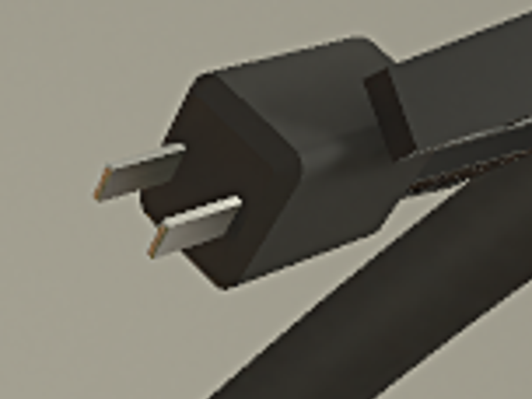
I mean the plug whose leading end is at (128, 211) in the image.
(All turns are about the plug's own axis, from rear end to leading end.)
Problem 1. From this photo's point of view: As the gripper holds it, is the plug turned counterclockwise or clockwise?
Counterclockwise
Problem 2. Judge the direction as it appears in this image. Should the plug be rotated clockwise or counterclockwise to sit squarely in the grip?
Clockwise
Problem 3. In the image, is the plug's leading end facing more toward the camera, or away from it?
Toward
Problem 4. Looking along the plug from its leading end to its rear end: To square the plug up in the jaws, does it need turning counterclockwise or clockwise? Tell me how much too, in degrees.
30° clockwise
